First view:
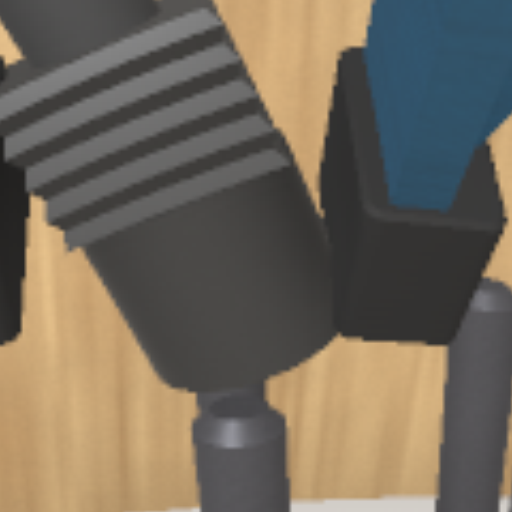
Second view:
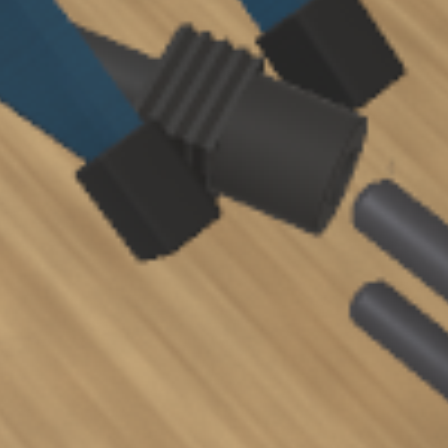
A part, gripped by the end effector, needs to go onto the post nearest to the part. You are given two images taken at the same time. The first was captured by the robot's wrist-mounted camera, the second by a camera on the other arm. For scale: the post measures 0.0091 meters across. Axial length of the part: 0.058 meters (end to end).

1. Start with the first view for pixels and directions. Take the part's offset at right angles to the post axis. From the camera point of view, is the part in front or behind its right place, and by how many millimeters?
Behind, 4.0 mm
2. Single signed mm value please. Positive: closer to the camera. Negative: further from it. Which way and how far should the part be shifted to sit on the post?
4.0
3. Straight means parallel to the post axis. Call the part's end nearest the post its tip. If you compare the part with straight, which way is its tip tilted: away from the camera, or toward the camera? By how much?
Away from the camera, 5.2 degrees
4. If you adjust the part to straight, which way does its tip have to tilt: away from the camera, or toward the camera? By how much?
Toward the camera, 5.2 degrees
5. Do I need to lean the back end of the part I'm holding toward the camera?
No.
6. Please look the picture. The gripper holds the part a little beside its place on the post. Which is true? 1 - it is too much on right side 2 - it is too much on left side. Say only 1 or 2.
1
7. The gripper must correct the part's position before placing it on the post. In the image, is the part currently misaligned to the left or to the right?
To the right
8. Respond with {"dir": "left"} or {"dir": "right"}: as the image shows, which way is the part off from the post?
{"dir": "right"}
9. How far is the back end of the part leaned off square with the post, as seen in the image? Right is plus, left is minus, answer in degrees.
-18.3°
